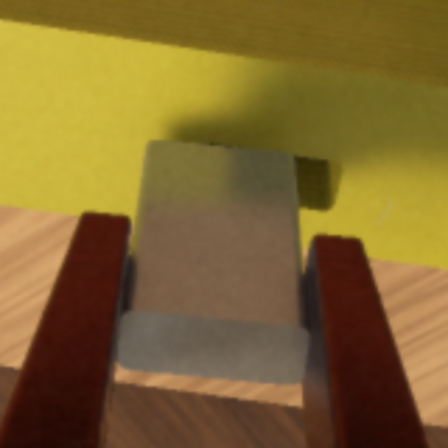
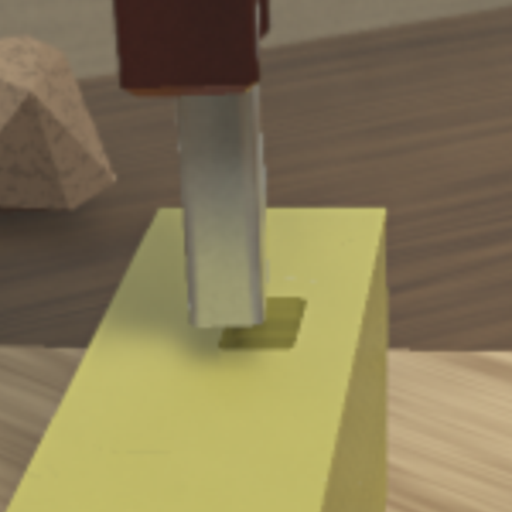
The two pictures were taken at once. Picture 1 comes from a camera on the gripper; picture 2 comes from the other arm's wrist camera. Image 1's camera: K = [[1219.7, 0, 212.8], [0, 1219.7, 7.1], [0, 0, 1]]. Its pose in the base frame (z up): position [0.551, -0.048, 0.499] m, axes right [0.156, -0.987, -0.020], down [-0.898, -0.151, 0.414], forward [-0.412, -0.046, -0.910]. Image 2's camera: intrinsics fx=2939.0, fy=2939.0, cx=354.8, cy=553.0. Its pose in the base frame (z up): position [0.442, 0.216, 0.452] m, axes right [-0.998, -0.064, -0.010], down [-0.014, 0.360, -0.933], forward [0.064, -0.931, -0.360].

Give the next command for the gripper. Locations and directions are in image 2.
Turn the gripped piece 3° clockwise, as seen from its tail end. Move the gripped piece 0.32 cm to the right and 0.62 cm away from the viewer. Then slide it straight in.
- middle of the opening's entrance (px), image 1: (266, 177)
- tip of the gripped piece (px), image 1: (217, 171)
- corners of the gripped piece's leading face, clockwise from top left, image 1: (145, 138), (296, 153), (288, 203), (140, 189)
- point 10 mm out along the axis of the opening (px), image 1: (267, 223)
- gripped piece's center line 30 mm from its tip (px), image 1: (213, 326)
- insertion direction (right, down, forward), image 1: [0.02, -0.41, 0.91]
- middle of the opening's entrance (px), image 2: (263, 322)
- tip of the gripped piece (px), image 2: (230, 299)
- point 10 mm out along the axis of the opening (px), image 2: (261, 225)
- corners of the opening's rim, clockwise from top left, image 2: (235, 296), (308, 297), (293, 350), (216, 350)
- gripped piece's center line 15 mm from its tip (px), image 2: (221, 148)
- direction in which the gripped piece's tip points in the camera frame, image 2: [0.04, 0.93, 0.36]
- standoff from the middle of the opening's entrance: 0.43 cm
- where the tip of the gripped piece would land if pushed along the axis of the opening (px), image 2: (231, 341)
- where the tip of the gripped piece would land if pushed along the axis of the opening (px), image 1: (218, 152)

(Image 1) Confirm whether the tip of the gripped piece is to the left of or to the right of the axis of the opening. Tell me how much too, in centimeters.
left, 0.60 cm

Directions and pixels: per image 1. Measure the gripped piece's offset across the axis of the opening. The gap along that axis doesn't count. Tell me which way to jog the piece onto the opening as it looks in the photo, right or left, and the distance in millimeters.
Right, 6.0 millimeters
